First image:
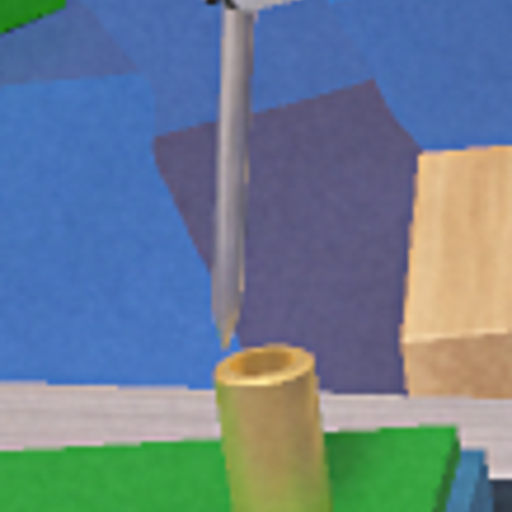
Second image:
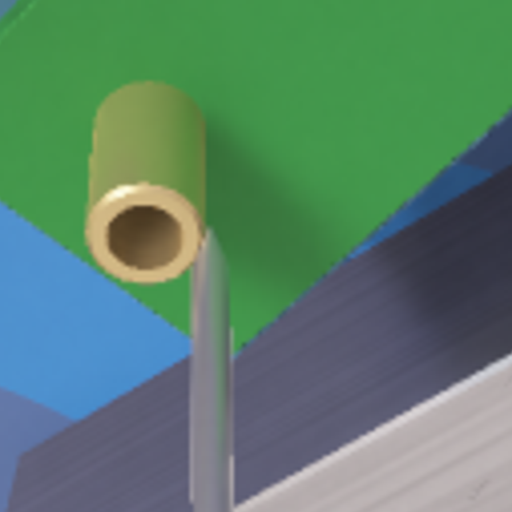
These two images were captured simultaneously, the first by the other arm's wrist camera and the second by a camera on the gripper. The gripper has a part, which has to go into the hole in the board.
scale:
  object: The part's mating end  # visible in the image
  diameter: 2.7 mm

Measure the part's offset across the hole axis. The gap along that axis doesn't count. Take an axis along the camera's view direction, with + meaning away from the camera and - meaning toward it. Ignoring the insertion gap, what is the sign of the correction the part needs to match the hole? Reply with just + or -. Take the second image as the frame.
+

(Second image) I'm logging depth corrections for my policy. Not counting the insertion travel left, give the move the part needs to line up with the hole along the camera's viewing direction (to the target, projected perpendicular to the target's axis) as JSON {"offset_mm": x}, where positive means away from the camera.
{"offset_mm": 1}

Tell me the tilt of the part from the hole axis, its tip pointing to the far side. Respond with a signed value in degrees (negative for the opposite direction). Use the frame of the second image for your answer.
-12

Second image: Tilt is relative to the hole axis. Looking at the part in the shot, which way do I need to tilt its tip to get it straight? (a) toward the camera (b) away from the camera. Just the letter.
b
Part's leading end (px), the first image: (224, 350)
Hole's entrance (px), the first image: (262, 362)
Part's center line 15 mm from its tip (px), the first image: (231, 181)
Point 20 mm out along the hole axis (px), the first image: (231, 140)
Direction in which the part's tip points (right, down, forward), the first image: [-0.08, 0.98, 0.19]
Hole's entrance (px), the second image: (144, 237)
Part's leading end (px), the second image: (210, 229)
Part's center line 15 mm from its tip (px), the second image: (212, 387)
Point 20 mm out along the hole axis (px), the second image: (137, 408)
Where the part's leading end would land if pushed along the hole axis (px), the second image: (210, 227)
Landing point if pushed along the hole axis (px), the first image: (225, 352)

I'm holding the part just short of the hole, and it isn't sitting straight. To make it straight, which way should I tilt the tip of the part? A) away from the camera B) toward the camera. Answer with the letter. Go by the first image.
A
